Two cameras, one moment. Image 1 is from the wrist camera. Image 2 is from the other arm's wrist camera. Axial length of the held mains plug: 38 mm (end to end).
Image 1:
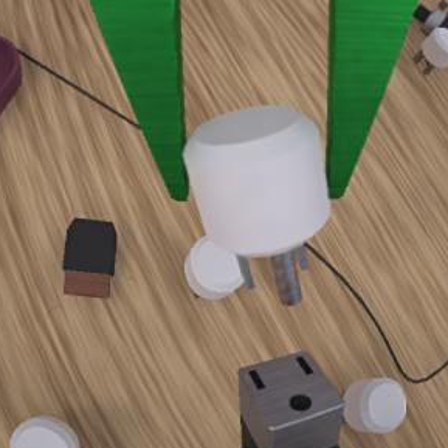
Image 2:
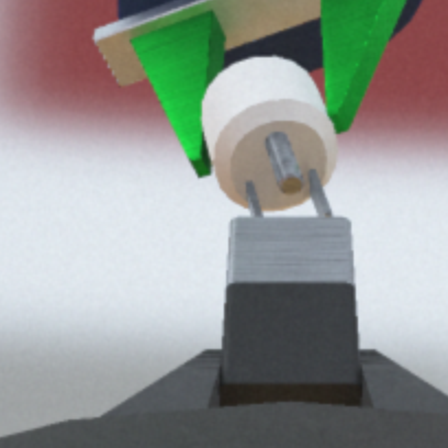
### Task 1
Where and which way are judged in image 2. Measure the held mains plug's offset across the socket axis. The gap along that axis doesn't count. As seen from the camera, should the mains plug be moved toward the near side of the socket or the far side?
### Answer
near
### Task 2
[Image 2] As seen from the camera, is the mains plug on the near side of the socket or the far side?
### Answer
far
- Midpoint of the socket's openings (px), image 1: (289,386)
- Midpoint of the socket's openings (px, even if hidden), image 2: (290,267)
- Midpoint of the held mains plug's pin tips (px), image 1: (282,285)
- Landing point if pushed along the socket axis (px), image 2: (295,300)
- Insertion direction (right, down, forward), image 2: [0.01, 0.69, -0.73]
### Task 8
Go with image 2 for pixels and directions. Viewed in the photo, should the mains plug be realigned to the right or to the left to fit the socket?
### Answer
Left
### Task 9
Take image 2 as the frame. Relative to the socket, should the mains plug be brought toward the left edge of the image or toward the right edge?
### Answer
It should be brought toward the left edge.
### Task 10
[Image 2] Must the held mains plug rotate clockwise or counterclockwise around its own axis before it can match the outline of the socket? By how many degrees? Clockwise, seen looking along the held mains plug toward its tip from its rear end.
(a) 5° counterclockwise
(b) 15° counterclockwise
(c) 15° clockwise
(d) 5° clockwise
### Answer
a
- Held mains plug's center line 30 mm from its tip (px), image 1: (253,160)
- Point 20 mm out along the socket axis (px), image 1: (292,322)
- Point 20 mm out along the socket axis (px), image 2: (290,194)
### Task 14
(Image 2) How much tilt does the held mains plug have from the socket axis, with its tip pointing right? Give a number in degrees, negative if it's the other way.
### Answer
12
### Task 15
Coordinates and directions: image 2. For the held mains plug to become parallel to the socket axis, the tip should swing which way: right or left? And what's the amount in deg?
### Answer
Left, 12°
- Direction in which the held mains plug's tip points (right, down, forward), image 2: [0.21, 0.66, -0.72]
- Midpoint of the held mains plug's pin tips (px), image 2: (294,211)
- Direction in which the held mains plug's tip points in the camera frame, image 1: [0.20, 0.90, 0.39]
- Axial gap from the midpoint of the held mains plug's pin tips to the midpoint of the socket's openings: 24.8 mm
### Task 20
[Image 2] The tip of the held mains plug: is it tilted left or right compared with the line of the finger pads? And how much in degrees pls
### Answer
Right, 11°
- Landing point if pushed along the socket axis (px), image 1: (280,365)
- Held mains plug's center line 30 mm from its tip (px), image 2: (265,125)
